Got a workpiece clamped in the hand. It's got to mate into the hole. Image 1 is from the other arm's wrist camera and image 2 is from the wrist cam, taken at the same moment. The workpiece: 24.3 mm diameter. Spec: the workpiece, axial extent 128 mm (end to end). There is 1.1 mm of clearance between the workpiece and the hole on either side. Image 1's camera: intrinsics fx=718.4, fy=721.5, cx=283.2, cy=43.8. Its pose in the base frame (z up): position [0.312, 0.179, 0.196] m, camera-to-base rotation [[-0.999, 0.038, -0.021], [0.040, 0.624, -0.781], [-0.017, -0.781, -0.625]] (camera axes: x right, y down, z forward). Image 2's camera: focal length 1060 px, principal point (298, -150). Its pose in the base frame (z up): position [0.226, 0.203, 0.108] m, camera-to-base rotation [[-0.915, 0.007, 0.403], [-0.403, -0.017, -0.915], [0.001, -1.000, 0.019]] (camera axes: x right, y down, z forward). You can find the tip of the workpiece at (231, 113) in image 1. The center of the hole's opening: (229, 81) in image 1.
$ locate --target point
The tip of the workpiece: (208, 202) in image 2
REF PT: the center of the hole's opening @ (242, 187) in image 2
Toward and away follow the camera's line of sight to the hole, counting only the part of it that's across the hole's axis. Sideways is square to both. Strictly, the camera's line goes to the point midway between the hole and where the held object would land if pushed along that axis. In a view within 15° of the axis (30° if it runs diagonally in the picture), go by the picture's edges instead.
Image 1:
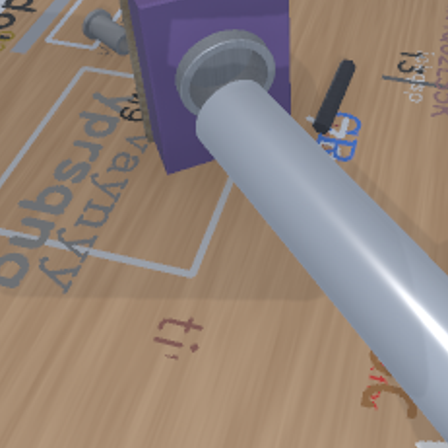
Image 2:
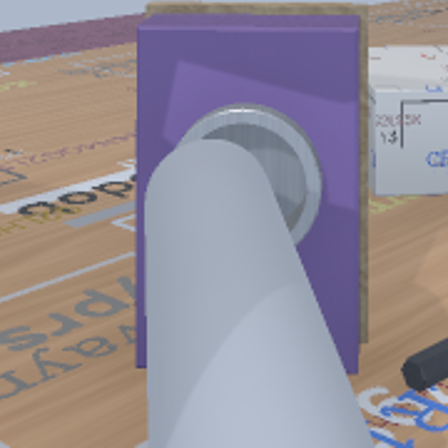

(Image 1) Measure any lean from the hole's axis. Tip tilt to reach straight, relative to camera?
4° away from the camera.

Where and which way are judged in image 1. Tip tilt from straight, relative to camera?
4° toward the camera.

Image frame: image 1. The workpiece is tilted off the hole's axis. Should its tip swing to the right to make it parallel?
yes

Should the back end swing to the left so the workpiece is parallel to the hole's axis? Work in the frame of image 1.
yes

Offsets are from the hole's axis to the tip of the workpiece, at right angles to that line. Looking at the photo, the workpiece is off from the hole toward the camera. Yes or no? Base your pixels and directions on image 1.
Yes

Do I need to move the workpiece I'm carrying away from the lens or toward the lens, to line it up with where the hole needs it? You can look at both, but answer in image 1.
I need to move it away from the lens.
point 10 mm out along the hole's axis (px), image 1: (239, 101)
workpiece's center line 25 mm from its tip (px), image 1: (277, 165)
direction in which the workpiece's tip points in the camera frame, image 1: [-0.57, -0.52, 0.64]
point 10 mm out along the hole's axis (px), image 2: (237, 202)
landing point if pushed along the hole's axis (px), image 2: (219, 178)
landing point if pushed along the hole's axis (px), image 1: (214, 81)

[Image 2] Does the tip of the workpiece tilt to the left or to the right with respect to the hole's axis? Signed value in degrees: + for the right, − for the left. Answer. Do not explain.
-11

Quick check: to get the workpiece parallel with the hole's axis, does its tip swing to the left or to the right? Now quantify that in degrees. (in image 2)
11° right

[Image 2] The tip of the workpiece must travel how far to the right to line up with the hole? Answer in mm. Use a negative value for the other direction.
5.2

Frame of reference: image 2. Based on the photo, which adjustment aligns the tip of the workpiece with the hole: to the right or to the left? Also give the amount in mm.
5.2 mm right
